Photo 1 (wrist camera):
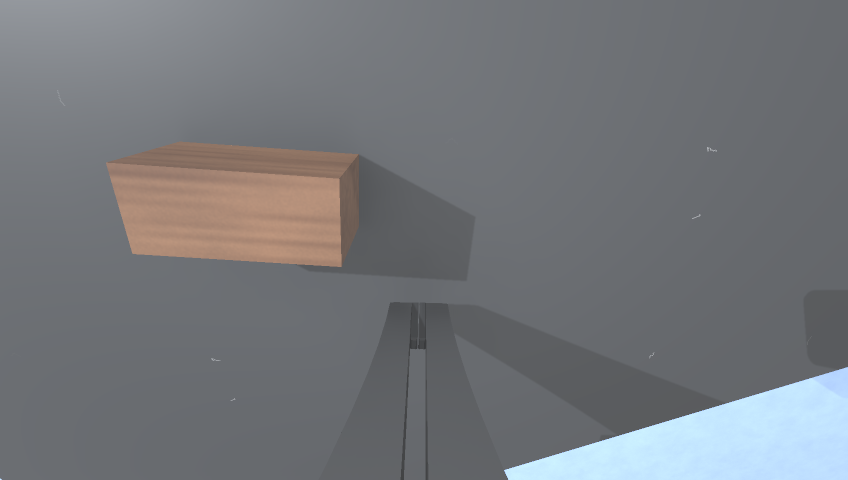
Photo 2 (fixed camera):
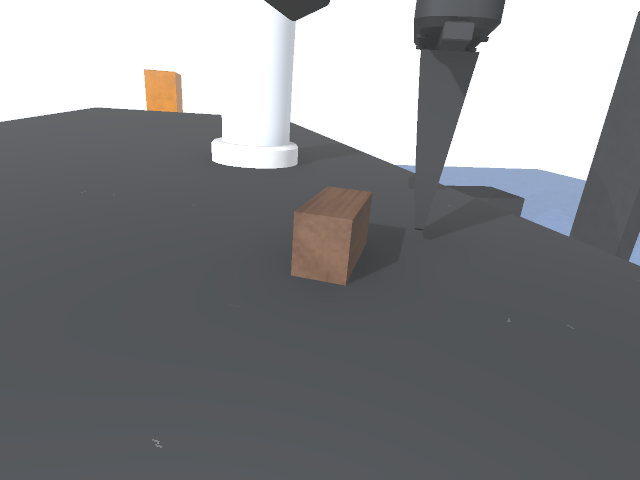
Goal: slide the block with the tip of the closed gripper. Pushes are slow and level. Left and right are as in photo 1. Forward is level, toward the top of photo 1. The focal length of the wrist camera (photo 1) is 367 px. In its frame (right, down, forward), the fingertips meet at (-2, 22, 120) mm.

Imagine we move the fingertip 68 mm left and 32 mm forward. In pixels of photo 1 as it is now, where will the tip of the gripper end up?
(183, 215)

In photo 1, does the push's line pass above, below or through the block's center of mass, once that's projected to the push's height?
Below it

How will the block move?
It slides, and turns clockwise by about 10° (seen from above).
